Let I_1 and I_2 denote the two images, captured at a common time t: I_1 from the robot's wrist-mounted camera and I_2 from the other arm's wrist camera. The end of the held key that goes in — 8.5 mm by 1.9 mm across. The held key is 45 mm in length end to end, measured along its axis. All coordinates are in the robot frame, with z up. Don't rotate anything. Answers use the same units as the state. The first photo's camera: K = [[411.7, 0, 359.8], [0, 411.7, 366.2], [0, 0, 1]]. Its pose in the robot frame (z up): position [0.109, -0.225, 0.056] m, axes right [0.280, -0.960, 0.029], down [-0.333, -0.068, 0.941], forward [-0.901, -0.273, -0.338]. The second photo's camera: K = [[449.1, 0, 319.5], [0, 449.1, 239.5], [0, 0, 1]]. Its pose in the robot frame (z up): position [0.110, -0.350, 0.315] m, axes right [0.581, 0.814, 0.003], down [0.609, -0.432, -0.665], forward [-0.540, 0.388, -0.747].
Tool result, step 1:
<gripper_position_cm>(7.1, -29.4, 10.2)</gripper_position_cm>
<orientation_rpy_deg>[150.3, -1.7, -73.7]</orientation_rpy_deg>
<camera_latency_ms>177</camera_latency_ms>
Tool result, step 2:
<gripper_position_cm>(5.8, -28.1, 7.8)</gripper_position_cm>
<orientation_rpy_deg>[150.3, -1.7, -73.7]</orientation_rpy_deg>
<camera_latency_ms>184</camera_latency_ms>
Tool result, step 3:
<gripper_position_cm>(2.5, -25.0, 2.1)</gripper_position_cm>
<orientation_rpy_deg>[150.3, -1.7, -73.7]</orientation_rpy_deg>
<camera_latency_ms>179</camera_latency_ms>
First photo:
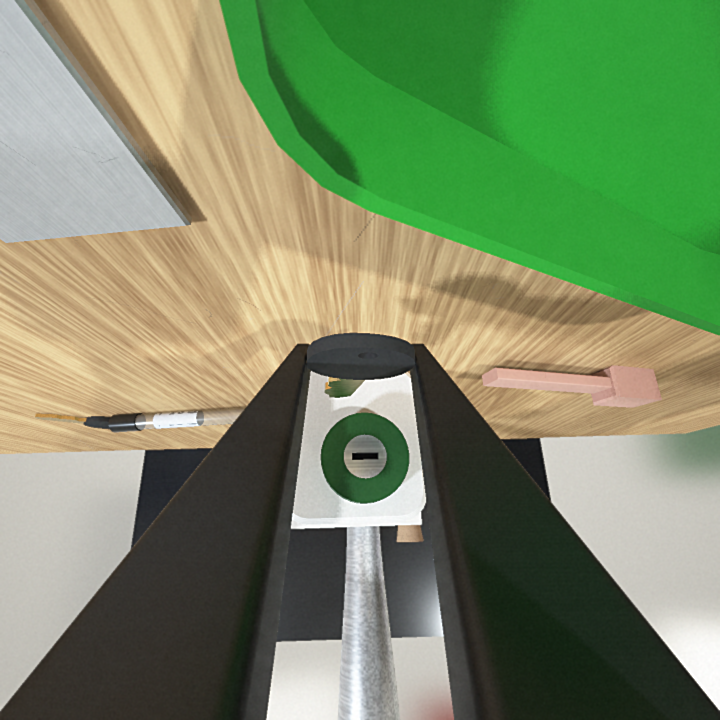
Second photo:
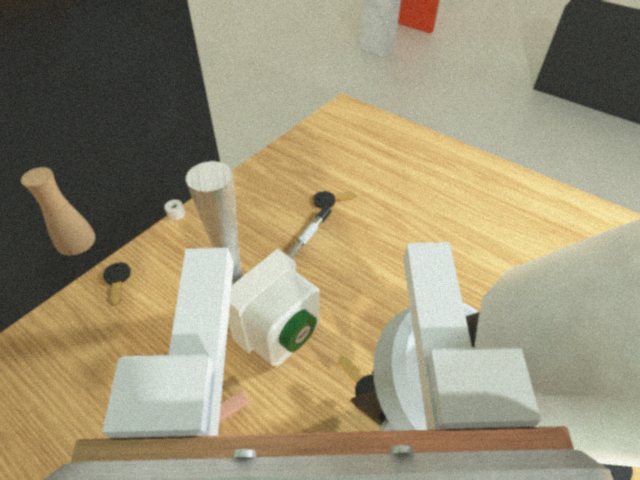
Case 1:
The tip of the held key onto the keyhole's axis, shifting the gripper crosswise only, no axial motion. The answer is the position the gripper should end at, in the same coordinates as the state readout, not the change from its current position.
(2.7, -26.0, 3.5)
